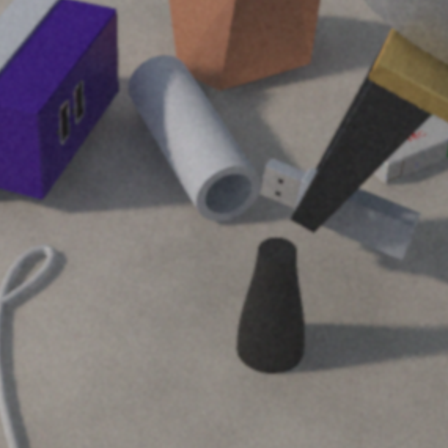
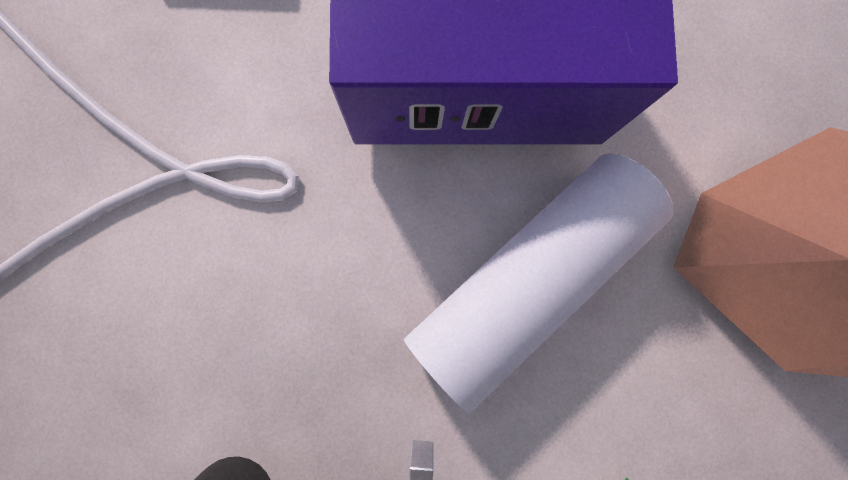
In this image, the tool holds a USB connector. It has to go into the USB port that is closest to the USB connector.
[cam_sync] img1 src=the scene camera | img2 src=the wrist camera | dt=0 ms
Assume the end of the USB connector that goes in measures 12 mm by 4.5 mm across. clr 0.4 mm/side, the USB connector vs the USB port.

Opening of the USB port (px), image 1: (64, 122)
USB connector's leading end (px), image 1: (265, 176)
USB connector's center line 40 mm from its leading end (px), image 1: (387, 226)
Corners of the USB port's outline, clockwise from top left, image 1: (67, 101), (68, 133), (62, 142), (60, 110)
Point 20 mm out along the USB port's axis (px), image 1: (122, 136)
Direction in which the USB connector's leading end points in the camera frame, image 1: [-0.88, -0.39, 0.28]
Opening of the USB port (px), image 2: (426, 117)
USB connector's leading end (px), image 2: (422, 453)
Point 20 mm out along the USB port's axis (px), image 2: (427, 211)
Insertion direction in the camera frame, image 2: [-0.01, -0.99, 0.11]
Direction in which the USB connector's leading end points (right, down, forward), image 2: [0.07, -1.00, -0.02]
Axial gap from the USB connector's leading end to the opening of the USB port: 68.0 mm
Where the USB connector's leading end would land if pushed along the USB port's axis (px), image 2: (419, 119)
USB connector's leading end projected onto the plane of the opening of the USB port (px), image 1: (62, 126)
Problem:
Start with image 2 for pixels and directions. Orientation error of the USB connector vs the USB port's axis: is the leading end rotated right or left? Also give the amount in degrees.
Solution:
Right, 5 deg
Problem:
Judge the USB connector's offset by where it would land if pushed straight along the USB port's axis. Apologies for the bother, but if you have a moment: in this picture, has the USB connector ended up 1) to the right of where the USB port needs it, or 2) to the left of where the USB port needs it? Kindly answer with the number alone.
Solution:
2
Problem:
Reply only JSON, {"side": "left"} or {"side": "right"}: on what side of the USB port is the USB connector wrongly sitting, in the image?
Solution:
{"side": "left"}
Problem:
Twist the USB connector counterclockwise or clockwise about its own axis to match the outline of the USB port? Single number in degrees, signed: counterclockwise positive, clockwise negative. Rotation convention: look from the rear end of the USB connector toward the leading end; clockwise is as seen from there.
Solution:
-2
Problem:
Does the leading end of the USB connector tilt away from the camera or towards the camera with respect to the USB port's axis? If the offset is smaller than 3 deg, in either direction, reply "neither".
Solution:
Towards
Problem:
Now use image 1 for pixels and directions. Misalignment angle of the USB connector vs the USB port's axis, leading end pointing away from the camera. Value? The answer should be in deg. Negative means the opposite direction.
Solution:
-1
